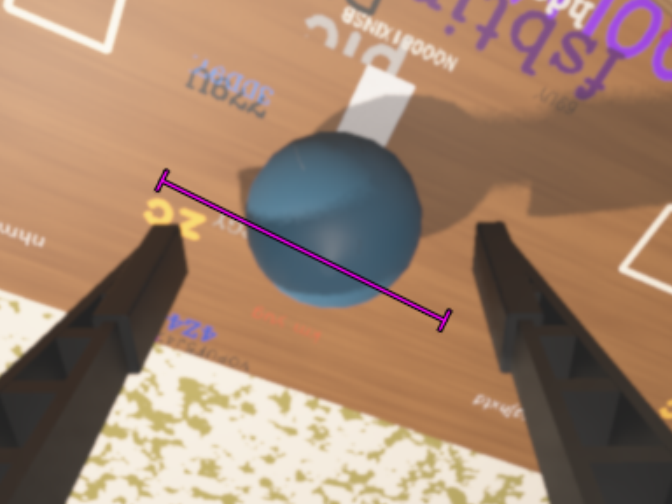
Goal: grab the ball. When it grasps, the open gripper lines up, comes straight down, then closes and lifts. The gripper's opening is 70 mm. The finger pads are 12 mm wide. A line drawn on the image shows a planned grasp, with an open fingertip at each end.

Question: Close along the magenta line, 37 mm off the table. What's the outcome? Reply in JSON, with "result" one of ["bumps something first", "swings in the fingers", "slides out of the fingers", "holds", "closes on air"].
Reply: {"result": "slides out of the fingers"}
